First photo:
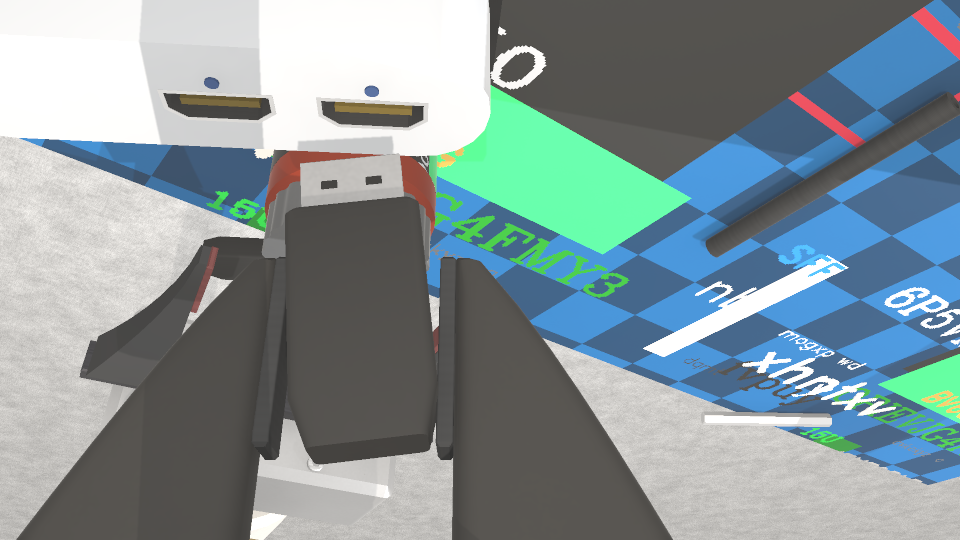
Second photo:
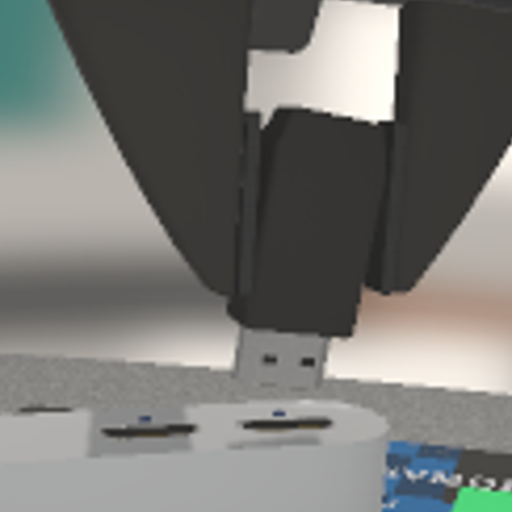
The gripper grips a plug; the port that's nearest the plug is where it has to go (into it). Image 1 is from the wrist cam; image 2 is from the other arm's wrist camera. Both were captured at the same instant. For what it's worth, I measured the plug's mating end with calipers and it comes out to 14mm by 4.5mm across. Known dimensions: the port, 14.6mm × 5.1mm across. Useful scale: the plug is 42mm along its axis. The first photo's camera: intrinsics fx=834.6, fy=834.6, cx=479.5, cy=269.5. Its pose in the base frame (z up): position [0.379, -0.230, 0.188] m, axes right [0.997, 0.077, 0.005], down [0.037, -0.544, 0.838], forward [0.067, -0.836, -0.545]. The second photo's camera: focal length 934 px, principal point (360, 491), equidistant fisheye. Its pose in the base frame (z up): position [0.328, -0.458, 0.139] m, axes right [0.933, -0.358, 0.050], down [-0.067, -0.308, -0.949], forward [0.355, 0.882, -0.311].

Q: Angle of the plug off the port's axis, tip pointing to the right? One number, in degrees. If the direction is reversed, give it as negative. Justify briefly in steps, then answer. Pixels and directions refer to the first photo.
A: Tip at (352, 166)
30 mm back along its center line: (364, 360)
If it were straight, that would be at (334, 360)
The difference has a component of 29.4 px to the right
At about 7.99 px/mm, that's 29.4 / 7.99 = 3.7 mm
Its tail end leans asin(3.7 / 30) = 7° that way, so its tip points to the left
So: -7
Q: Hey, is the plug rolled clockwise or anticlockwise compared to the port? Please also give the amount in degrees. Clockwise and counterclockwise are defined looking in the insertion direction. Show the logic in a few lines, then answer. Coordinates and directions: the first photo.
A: Across its tip, its midline runs from (303, 171) to (400, 161)
Matched to the port, that would run from (302, 169) to (400, 163)
So it's rolled about 4° anticlockwise
So: anticlockwise, 4 deg
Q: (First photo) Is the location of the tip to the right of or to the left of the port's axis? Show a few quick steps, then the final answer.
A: Tip at (352, 166), port at (373, 114)
Gap along the axis ≈ 7.6 mm
Pushed straight in, it lands at (355, 124)
Its miss has a component of 16.4 px to the left
Scale that way ≈ 6.9 px/mm
Offset = 16.4 / 6.9 = 2.4 mm
So: left
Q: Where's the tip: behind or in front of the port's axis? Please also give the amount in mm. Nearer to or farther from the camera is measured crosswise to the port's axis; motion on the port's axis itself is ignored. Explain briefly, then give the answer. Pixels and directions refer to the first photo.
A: The first photo: tip at (352, 166), port at (373, 114)
The second photo: tip at (278, 383), port at (288, 424)
Let g be the gap along the axis, d the offset away from the first photo's camera, and s the offset to the right in the first photo
s ≈ -2.4 mm
In the first photo it looks 7.6 mm out along the axis: 0.78 g + 0.63 d + 0.01 s = 7.6
In the second photo it looks 6.2 mm out along the axis: 0.95 g - 0.31 d + 0.07 s = 6.2
Solving: g = 7.6 mm, d = 2.7 mm
So: behind, 2.7 mm
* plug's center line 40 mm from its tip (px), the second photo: (327, 124)
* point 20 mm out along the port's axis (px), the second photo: (295, 301)
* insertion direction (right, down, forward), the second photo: [-0.08, 0.92, 0.38]
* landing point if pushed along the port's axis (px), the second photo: (276, 430)
